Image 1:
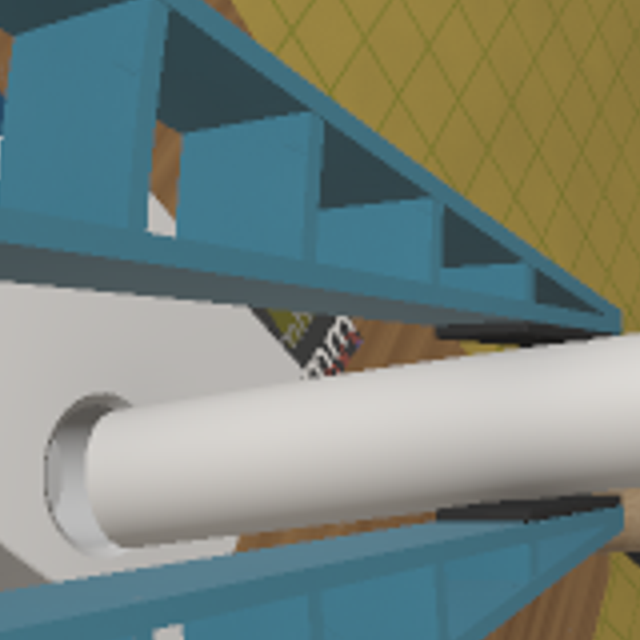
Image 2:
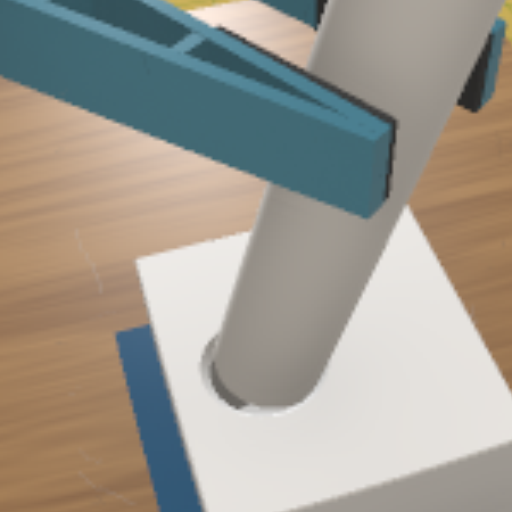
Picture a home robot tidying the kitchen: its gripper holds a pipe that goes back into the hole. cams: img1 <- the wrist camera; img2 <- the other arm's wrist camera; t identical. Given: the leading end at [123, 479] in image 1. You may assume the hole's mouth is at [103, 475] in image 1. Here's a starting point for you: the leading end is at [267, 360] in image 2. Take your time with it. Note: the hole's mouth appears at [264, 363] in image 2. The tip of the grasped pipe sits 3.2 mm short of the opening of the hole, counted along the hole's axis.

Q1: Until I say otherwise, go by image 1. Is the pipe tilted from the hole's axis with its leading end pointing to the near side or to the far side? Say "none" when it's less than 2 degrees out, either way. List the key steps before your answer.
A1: If it were straight, the pipe would be seen about 39° from end-on
It's seen about 55° from end-on
Its rear end leans 55 - 39 = 16° to the far side, so its leading end points to the near side
Final answer: near side

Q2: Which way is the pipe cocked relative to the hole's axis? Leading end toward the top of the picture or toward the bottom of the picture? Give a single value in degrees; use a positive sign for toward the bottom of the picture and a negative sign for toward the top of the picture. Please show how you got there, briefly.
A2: Leading end at [123, 479]
50 mm back along its center line: [394, 441]
If it were straight, that would be at [345, 480]
The difference has a component of 40.8 px toward the top of the picture
At about 7.32 px/mm, that's 40.8 / 7.32 = 5.6 mm
Its rear end leans asin(5.6 / 50) = 6° that way, so its leading end points toward the bottom of the picture
Final answer: +6

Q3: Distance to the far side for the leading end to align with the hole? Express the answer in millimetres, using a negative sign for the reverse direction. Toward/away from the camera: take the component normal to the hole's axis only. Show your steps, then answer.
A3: Image 1: leading end at [123, 479], hole at [103, 475]
Image 2: leading end at [267, 360], hole at [264, 363]
Let g be the gap along the axis, d the offset away from image 1's camera, and s the offset downward in image 1
s ≈ 0.6 mm
In image 1 it looks 3.4 mm out along the axis: 0.61 g + 0.79 d = 3.4
In image 2 it looks 0.6 mm out along the axis: 0.6 g - 0.6 d - 0.53 s = 0.6
Solving: g = 3.3 mm, d = 1.8 mm
Final answer: -1.8
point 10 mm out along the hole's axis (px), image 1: [140, 475]
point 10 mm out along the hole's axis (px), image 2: [260, 332]
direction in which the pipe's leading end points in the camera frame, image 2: [-0.27, 0.66, 0.70]
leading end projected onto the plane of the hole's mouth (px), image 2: [268, 370]
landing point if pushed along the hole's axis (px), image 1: [111, 479]
